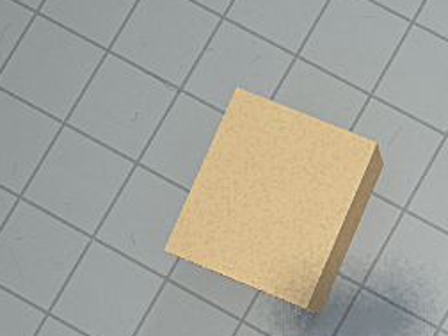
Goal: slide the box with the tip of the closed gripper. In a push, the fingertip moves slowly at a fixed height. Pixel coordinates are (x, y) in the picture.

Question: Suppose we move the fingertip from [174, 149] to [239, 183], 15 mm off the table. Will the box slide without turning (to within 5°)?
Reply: Yes.
